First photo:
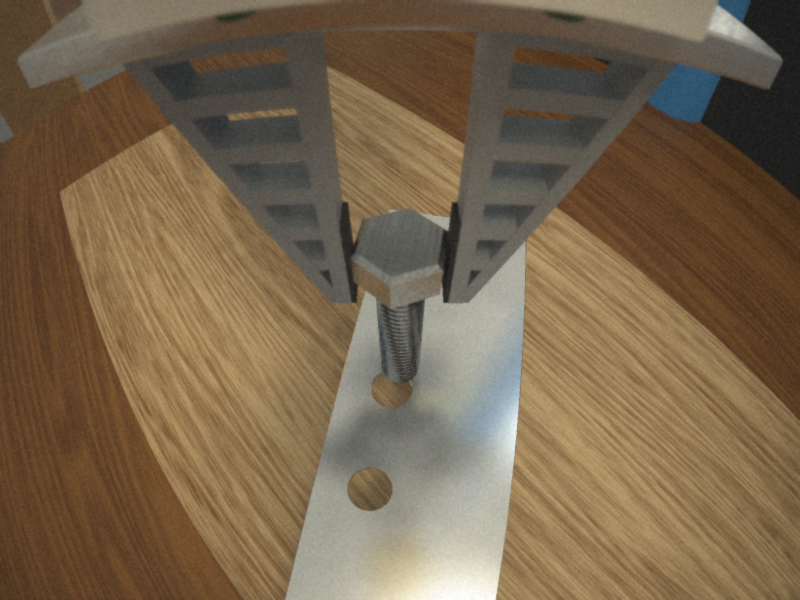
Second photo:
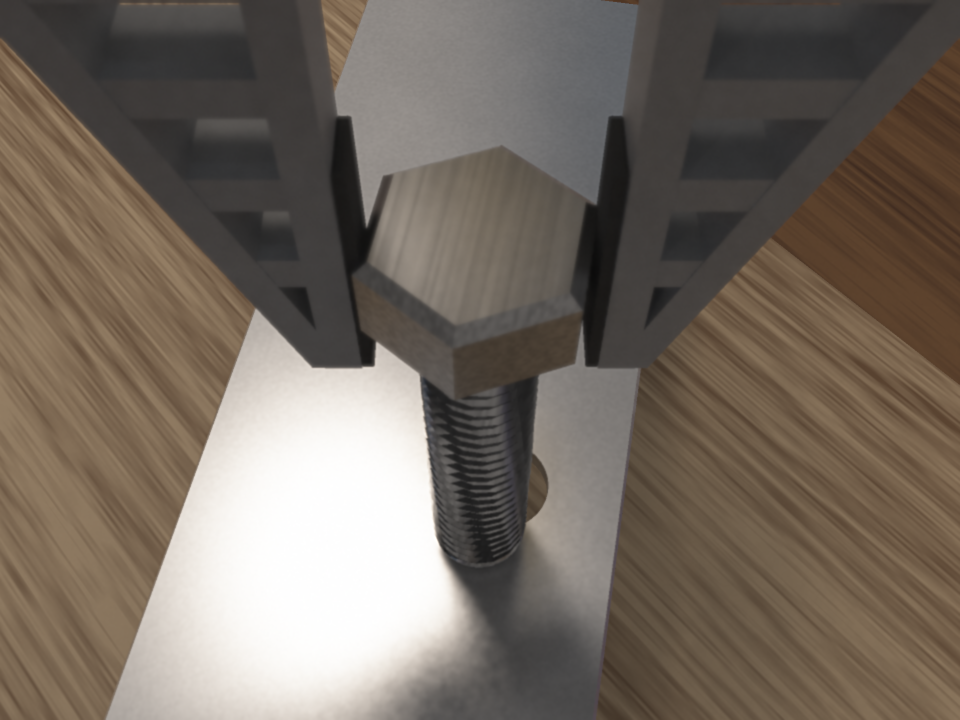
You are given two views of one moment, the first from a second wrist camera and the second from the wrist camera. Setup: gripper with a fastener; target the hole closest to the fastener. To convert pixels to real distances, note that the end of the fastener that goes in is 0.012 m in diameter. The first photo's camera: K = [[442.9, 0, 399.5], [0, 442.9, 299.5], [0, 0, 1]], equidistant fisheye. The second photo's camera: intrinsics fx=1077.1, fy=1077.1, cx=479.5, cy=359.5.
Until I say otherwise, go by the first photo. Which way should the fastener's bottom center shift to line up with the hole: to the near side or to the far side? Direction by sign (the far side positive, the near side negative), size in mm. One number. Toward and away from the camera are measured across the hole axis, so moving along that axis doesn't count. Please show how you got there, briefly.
The first photo: bottom at [400, 367], hole at [391, 388]
The second photo: bottom at [479, 525], hole at [499, 484]
Let g be the gap along the axis, d the offset away from the first photo's camera, and s the offset to the right in the first photo
s ≈ 2.9 mm
In the first photo it looks 6.6 mm out along the axis: 0.38 g + 0.92 d - 0.03 s = 6.6
In the second photo it looks -5.4 mm out along the axis: 0.43 g - 0.9 d - 0.06 s = -5.4
Solving: g = 1.6 mm, d = 6.6 mm
So: -6.6
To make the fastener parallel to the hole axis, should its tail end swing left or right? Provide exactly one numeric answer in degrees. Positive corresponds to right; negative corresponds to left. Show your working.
Bottom at [400, 367]
50 mm back along its center line: [400, 268]
If it were straight, that would be at [400, 268]
The difference has a component of 0.0 px left
At about 4.59 px/mm, that's 0.0 / 4.59 = 0.0 mm
Its tail end leans asin(0.0 / 50) = 0° that way
So: 0
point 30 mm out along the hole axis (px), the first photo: [389, 342]
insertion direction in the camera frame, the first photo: [0.00, 0.56, 0.83]
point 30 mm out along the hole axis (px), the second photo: [503, 364]
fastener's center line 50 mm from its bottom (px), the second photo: [478, 298]
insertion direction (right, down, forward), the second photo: [0.00, 0.53, 0.85]
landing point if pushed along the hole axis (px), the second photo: [479, 530]
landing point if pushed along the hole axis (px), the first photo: [400, 369]
